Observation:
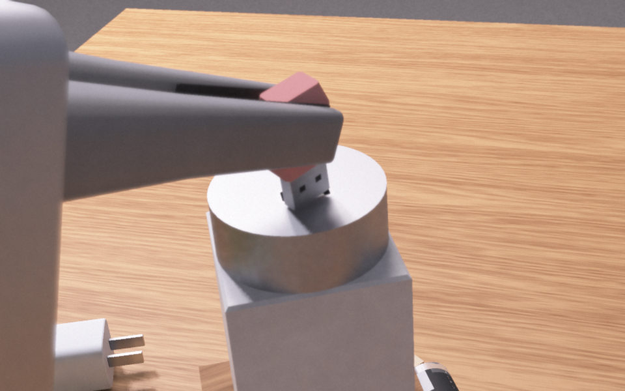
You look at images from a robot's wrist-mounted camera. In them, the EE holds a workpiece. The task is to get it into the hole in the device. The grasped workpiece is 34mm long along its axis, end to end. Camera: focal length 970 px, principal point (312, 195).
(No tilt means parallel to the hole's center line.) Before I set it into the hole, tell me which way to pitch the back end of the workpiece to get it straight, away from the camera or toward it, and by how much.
Away from the camera by 9.7°
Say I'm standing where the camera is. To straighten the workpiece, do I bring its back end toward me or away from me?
Away
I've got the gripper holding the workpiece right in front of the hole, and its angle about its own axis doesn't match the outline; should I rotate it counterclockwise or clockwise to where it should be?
Rotate it 29.2° clockwise.
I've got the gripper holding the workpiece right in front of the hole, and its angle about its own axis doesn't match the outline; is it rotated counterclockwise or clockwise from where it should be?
It's rotated 29.2° counterclockwise from where it should be.
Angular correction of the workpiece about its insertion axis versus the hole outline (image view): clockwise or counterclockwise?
clockwise
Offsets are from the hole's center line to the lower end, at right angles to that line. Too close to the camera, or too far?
Too close.
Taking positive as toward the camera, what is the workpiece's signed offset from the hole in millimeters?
+3.6 mm
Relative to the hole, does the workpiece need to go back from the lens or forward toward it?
Back from the lens, 3.6 mm.
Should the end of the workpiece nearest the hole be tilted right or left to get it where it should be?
left
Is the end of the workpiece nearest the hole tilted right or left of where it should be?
right
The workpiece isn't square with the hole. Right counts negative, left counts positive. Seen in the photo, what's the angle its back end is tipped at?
3.4°
